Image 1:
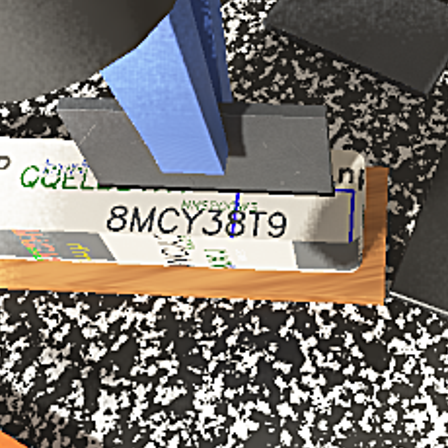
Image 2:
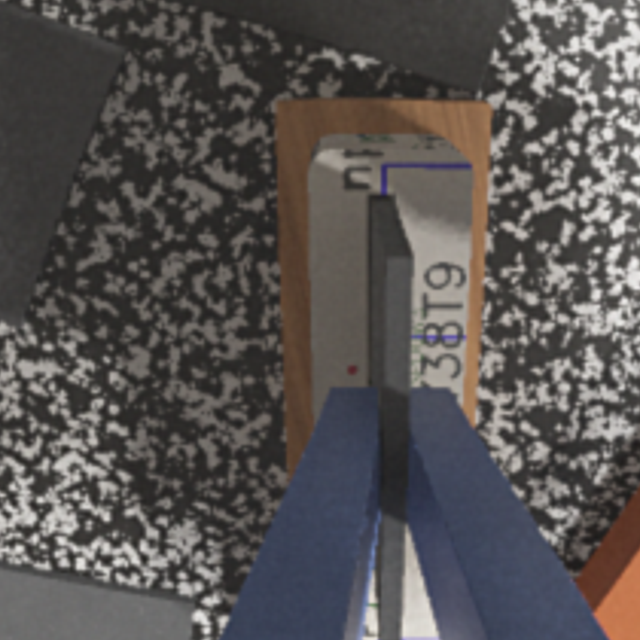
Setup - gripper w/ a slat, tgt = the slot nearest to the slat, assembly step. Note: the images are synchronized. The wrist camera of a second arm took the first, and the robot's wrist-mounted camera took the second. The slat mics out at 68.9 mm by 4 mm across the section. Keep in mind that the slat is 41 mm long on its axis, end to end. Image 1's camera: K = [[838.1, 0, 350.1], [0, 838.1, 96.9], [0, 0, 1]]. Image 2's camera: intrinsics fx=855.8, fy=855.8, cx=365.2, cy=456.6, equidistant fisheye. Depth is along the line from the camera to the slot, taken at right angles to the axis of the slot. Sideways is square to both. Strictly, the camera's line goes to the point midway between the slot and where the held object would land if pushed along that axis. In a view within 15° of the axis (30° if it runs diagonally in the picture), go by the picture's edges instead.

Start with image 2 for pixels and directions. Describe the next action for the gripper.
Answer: It's lined up and straight, so push it straight in.
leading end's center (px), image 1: (215, 182)
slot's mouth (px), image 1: (217, 184)
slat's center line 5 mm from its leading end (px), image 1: (212, 174)
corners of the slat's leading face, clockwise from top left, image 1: (101, 172), (333, 181), (332, 193), (98, 184)
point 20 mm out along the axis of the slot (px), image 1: (206, 150)
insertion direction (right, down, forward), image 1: [0.02, 0.55, 0.83]
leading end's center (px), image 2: (381, 373)
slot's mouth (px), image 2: (379, 369)
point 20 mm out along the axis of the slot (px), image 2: (385, 412)
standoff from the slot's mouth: 1.6 mm
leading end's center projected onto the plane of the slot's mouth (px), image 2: (380, 369)
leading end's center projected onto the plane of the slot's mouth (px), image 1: (216, 185)
